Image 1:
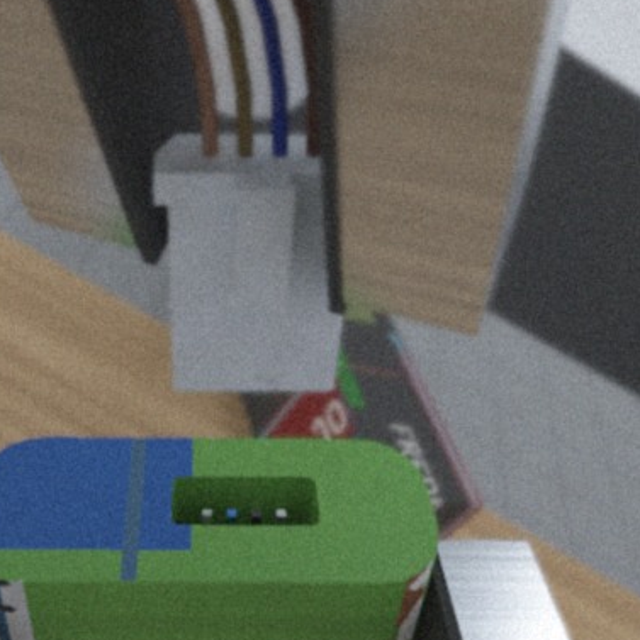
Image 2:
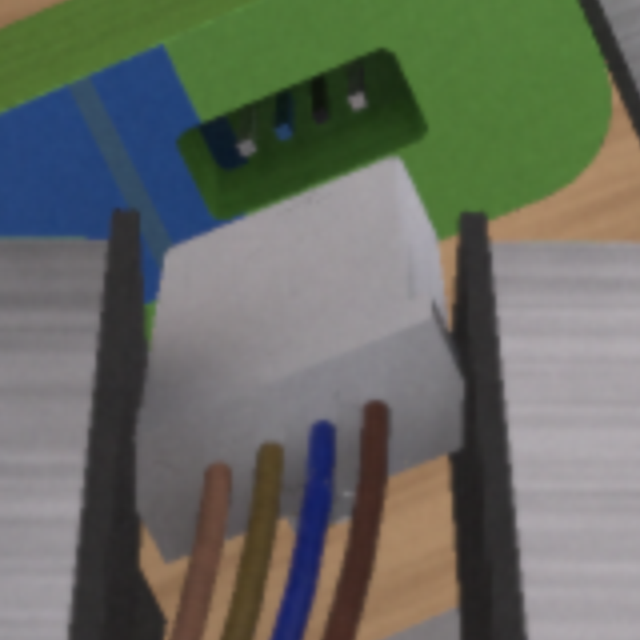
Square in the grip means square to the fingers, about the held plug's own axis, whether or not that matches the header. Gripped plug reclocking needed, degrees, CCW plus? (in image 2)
-24°
